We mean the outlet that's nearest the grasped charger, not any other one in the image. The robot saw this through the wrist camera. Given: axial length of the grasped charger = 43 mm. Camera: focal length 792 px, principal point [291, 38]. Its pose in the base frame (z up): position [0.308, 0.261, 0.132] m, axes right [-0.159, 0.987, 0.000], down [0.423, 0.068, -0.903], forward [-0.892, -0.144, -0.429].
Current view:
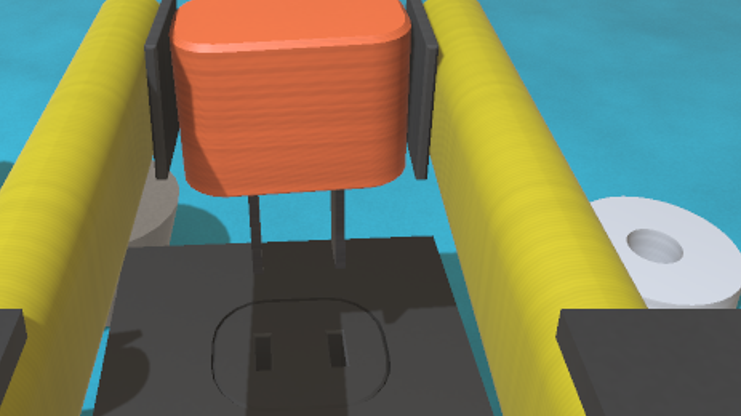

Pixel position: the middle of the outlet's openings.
[300, 349]
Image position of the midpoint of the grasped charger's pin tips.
[298, 259]
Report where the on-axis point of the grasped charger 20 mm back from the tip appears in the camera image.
[294, 154]
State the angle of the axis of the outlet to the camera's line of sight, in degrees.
43
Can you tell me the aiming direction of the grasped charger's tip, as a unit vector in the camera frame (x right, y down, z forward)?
[0.03, 0.89, 0.45]
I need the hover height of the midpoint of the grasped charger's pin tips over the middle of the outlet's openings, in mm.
21.9
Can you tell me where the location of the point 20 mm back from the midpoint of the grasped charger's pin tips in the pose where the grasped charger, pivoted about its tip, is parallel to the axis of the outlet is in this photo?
[298, 152]
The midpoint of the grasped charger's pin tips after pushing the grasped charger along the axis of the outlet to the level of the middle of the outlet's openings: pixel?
[297, 360]
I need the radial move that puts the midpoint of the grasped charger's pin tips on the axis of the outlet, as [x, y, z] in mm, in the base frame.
[-2.3, 0.1, 0.0]
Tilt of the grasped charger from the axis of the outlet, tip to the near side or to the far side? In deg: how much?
1 degree to the far side
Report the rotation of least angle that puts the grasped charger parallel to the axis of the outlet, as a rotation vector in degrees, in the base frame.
[-2, -2, 0]
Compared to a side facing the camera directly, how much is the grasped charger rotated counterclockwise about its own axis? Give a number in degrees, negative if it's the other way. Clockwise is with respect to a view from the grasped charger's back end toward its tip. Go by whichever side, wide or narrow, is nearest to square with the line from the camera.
3
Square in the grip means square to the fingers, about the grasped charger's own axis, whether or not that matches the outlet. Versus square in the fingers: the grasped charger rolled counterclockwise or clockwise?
counterclockwise
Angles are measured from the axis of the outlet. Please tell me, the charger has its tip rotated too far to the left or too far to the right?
Too far to the right.
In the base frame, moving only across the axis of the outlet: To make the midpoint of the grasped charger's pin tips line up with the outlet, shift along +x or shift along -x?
-x
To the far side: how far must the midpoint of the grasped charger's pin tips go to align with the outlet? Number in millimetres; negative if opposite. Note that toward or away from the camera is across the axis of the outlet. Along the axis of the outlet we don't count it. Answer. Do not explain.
2.3
